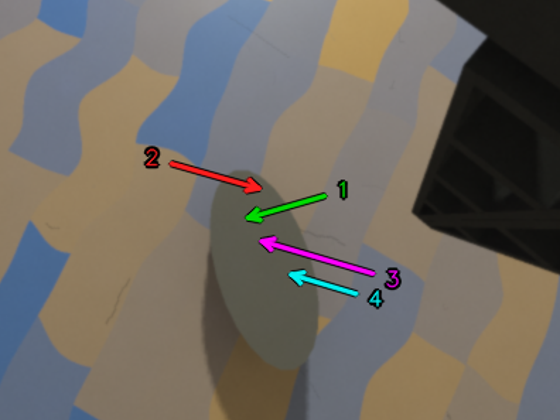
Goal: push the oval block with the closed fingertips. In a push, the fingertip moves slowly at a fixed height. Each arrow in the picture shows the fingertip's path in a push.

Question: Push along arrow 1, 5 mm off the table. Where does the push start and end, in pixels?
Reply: From (324, 196) to (248, 217)

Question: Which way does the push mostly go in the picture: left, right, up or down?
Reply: left

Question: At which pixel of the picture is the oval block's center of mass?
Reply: (260, 263)

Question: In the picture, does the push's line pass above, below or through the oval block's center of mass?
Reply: Above it

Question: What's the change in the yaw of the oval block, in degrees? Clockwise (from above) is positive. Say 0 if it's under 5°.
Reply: -33
